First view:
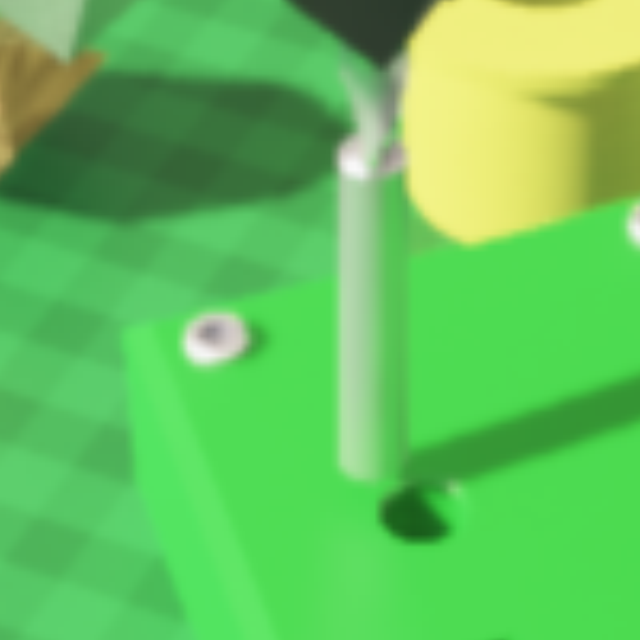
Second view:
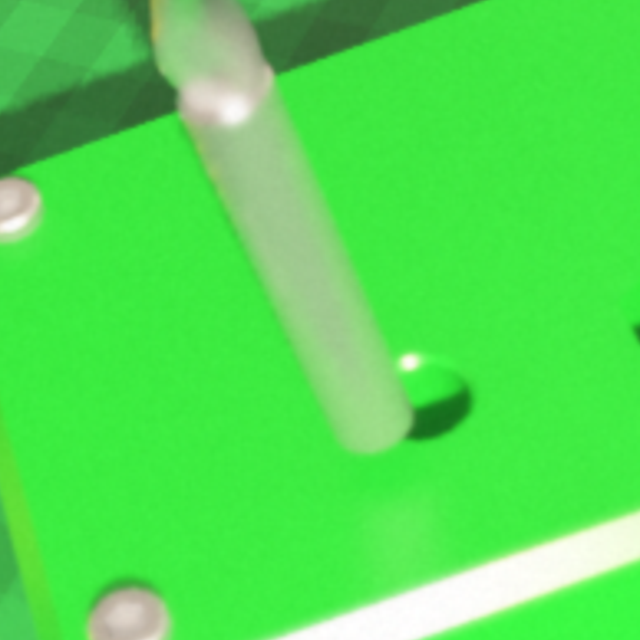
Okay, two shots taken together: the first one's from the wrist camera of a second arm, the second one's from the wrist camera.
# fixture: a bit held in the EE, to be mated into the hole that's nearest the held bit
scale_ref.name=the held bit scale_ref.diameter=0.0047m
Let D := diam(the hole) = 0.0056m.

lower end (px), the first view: (373, 463)
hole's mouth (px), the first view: (423, 509)
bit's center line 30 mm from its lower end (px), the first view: (374, 116)
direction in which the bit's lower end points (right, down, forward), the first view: [-0.09, 0.84, 0.54]
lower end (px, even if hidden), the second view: (374, 424)
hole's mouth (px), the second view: (422, 397)
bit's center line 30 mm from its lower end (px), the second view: (203, 42)
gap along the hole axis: 2.3 mm
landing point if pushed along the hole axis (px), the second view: (381, 447)
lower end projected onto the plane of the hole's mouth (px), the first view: (374, 486)

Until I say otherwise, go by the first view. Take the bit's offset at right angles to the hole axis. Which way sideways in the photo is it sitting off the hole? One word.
left

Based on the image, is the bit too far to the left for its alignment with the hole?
Yes

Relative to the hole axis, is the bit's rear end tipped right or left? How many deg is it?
right, 1°

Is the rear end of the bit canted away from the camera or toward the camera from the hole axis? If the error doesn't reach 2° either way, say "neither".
away

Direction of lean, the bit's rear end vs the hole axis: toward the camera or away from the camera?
away

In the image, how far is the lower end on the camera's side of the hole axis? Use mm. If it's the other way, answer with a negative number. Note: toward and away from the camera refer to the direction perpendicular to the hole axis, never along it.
-2.4

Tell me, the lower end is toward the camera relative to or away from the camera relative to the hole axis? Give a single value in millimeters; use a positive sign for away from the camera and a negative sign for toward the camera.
2.4

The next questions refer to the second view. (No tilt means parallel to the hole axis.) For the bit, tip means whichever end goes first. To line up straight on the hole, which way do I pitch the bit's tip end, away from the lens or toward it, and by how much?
Away from the lens, 2°

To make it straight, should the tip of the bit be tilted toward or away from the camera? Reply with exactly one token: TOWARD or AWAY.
AWAY
